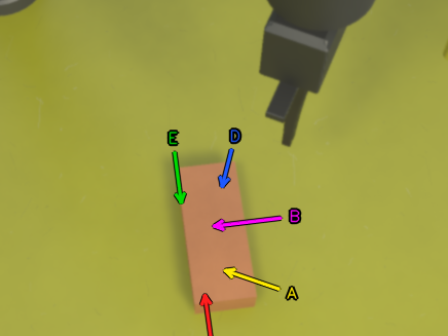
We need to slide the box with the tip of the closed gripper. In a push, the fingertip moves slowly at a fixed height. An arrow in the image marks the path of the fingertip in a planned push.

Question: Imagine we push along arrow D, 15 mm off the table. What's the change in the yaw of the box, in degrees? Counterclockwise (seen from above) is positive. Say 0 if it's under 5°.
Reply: 0
